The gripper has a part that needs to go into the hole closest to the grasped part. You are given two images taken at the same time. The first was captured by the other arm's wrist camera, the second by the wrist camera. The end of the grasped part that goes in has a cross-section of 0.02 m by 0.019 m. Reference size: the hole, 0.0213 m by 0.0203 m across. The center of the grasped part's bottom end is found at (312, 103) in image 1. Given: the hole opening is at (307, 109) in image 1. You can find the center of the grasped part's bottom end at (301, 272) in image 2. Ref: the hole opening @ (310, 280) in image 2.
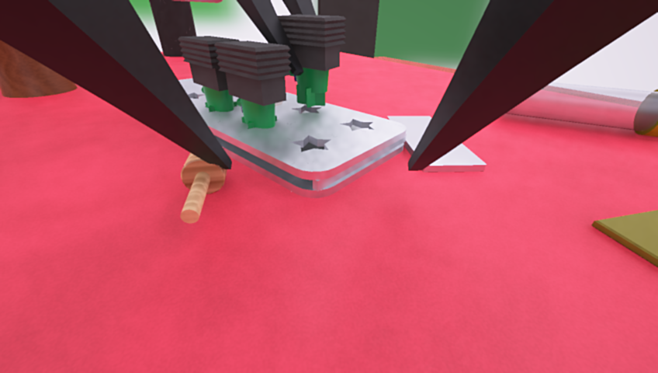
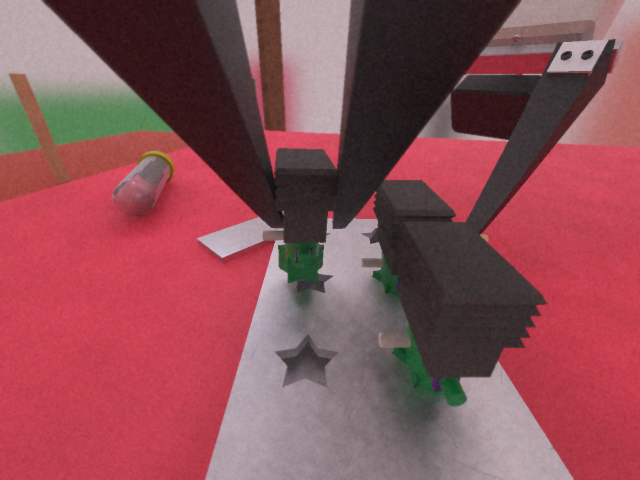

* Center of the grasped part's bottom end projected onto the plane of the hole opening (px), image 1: (312, 108)
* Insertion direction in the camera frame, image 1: [-0.02, 0.86, 0.51]
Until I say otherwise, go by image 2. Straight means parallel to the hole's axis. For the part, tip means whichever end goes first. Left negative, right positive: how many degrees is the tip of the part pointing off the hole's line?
-2°
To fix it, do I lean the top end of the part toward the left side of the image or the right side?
Left side
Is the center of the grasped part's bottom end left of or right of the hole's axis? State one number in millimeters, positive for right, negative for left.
-4.1
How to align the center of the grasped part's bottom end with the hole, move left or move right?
Right
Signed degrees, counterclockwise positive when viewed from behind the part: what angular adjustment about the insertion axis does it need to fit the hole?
-7
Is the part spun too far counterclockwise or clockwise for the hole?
Counterclockwise
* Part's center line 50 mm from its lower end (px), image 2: (303, 157)
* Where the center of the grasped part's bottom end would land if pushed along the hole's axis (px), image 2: (301, 278)
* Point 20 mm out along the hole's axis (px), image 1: (306, 78)
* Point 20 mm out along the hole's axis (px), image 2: (310, 241)
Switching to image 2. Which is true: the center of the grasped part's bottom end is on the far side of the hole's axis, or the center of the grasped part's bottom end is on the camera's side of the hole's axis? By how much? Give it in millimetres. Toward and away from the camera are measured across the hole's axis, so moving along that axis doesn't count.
Far side, 1.3 mm
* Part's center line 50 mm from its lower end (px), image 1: (310, 16)
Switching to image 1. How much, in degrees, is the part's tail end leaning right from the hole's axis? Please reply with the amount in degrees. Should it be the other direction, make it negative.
-1
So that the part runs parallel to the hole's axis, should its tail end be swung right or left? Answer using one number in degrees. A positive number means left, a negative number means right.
-1
